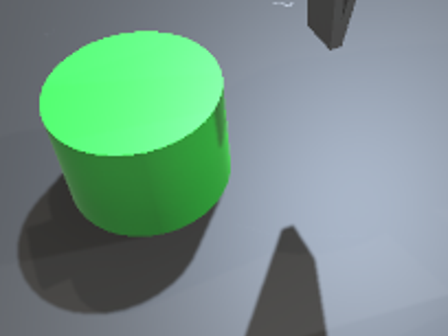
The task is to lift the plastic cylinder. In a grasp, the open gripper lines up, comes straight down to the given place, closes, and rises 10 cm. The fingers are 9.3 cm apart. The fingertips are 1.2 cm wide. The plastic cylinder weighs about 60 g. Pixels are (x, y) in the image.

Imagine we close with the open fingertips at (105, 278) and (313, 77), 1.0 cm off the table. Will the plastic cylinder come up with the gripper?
No
